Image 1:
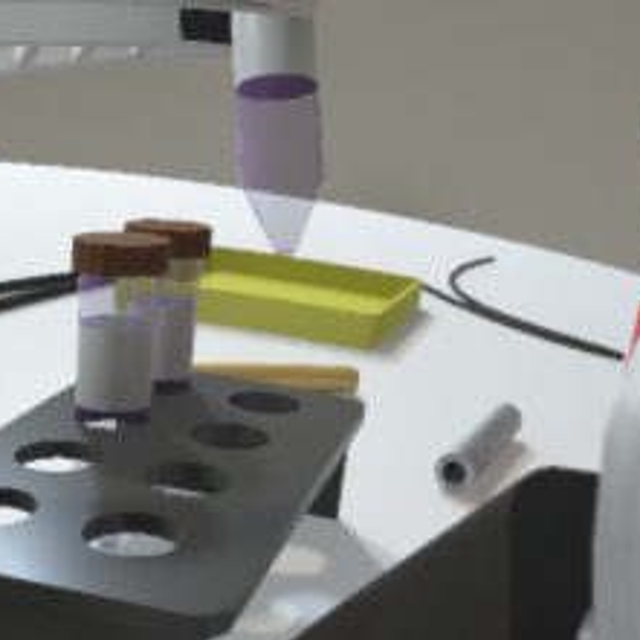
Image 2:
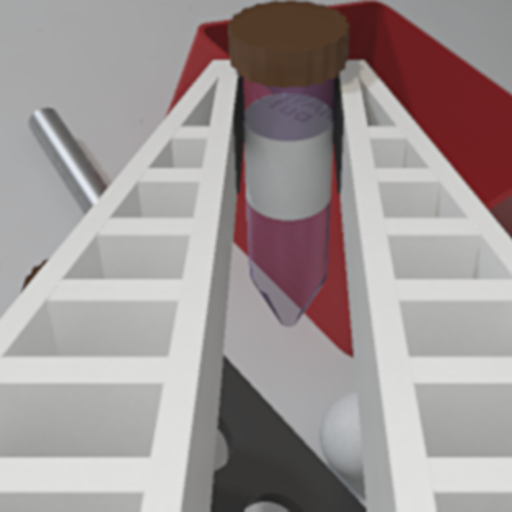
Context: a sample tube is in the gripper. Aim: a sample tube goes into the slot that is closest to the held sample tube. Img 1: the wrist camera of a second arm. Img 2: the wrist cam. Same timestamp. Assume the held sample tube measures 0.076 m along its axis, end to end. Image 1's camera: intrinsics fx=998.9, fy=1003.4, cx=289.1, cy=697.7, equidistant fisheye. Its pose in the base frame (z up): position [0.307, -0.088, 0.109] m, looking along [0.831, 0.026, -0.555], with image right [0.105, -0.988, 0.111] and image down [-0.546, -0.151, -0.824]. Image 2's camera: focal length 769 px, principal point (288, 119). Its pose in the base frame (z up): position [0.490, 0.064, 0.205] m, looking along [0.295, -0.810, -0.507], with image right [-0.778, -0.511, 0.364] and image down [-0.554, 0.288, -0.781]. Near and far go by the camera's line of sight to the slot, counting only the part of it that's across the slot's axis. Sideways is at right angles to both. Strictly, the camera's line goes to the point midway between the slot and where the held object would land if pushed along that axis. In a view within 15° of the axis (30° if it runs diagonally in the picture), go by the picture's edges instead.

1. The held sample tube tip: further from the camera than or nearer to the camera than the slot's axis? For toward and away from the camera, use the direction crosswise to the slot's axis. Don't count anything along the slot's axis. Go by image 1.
Nearer
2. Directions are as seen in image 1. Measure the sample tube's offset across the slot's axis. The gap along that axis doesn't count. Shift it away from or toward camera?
Away
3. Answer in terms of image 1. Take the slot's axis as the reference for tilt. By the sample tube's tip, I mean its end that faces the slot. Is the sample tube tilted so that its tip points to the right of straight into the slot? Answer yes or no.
yes
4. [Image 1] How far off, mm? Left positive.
-8 mm
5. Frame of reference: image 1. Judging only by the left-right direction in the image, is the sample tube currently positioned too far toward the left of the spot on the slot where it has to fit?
No
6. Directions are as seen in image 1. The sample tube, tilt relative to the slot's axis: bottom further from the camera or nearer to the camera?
Nearer
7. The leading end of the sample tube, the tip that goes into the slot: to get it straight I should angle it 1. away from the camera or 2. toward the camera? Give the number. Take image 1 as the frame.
1
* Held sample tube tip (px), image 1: (285, 252)
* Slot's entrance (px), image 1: (230, 435)
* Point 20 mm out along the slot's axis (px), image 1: (238, 350)
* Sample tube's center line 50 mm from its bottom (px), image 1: (273, 35)
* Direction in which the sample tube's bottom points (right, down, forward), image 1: [0.05, 0.97, 0.25]
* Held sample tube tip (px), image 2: (288, 319)
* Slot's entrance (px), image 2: (199, 438)
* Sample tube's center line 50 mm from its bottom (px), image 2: (288, 141)
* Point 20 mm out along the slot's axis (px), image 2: (224, 390)
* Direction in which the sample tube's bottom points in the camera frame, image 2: [0.00, 0.85, 0.53]
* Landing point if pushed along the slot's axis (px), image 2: (228, 427)
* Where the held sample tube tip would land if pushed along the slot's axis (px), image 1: (263, 445)
